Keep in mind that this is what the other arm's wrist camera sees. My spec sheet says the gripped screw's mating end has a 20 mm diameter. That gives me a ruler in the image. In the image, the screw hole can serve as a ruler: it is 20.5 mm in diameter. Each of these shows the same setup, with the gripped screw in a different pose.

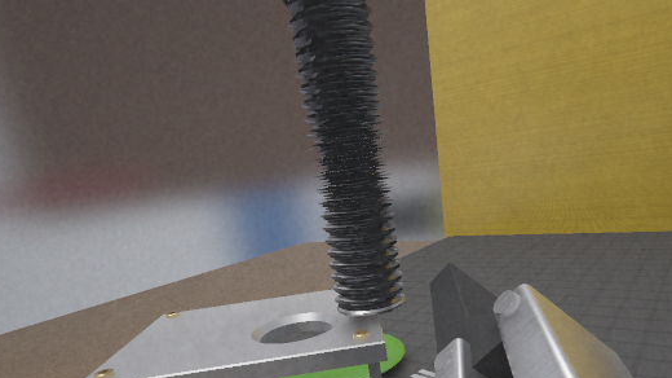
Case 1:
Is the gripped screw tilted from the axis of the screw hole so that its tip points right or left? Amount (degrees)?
0°
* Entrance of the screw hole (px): [295, 326]

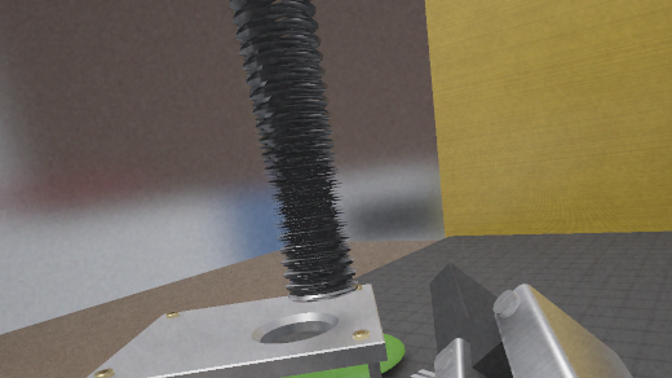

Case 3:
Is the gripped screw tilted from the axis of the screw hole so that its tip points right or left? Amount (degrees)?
1° left

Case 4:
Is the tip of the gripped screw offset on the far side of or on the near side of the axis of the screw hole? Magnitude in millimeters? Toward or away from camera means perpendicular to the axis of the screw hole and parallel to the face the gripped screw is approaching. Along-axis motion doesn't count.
3 mm to the near side
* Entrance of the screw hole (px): [295, 326]
